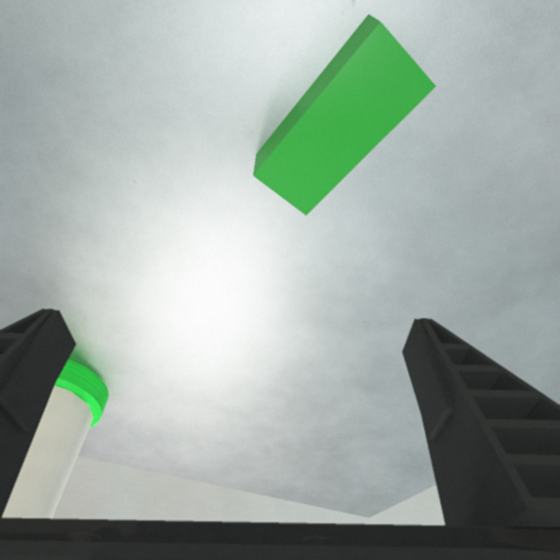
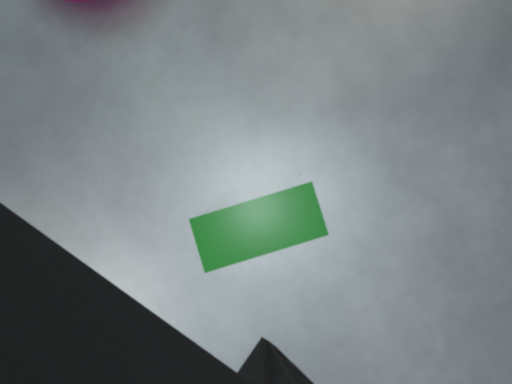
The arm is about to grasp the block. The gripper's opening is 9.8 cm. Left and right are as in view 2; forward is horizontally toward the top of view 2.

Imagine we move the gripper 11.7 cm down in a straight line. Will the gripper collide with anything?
Yes
